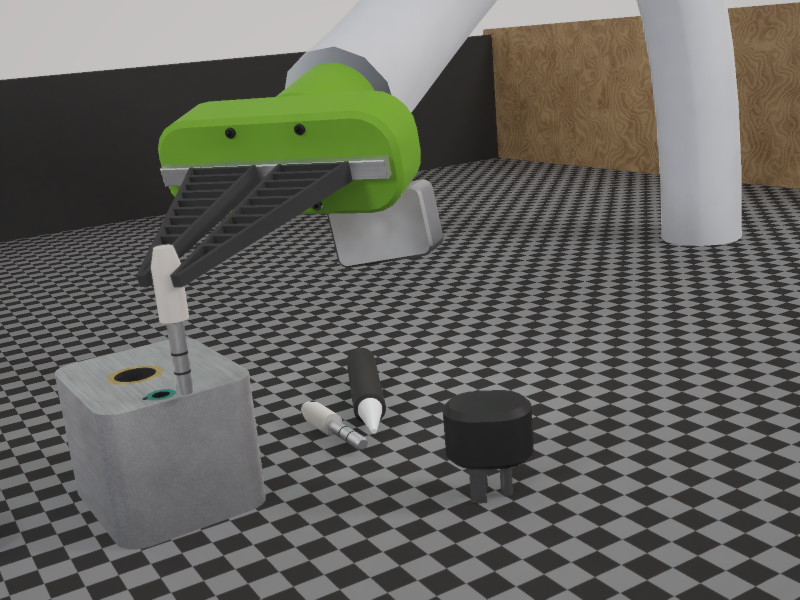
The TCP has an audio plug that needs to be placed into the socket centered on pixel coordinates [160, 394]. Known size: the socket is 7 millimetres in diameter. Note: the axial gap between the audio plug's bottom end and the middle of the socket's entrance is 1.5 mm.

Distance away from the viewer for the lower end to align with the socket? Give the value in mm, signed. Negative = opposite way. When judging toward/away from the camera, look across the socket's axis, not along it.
9
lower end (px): [186, 394]
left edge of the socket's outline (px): [151, 396]
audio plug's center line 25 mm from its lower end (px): [176, 332]
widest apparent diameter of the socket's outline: 19 px
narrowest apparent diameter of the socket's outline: 6 px
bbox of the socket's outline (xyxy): [151, 391, 170, 398]
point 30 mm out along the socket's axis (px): [148, 320]
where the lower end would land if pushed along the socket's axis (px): [186, 398]
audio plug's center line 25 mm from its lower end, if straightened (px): [176, 332]
